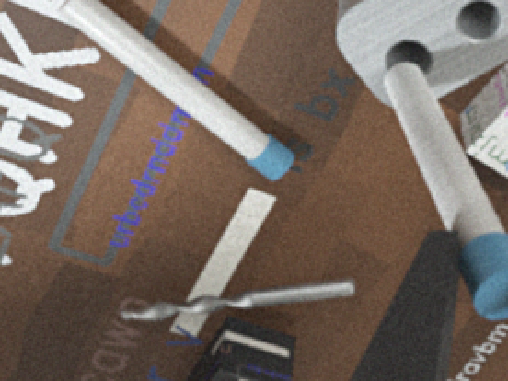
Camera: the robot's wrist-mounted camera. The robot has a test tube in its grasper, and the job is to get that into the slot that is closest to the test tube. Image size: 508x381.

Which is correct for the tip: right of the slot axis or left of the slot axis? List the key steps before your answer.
Tip at (403, 78), slot at (409, 60)
Gap along the axis ≈ 1.0 mm
Pushed straight in, it lands at (403, 76)
Its miss has a component of 7.1 px left
Scale that way ≈ 4.19 px/mm
Offset = 7.1 / 4.19 = 1.7 mm
Answer: left
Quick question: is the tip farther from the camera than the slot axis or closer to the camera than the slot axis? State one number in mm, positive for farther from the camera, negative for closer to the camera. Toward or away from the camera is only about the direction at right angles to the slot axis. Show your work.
Tip at (403, 78), slot at (409, 60)
Gap along the axis ≈ 1.0 mm
Pushed straight in, it lands at (403, 76)
Its miss has a component of 15.3 px farther from the camera
Scale that way ≈ 3.63 px/mm
Offset = 15.3 / 3.63 = 4.2 mm
Answer: 4.2
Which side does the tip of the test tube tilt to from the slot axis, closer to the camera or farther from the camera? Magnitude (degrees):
farther, 1°
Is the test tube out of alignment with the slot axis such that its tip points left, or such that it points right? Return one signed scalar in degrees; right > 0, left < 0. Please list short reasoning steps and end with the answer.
Tip at (403, 78)
50 mm back along its center line: (459, 197)
If it were straight, that would be at (411, 205)
The difference has a component of 49.0 px right
At about 5.16 px/mm, that's 49.0 / 5.16 = 9.5 mm
Its back end leans asin(9.5 / 50) = 11° that way, so its tip points left
Answer: -11
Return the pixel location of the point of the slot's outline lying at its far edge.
(410, 79)
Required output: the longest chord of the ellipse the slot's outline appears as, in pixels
44 px
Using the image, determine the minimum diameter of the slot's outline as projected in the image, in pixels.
38 px
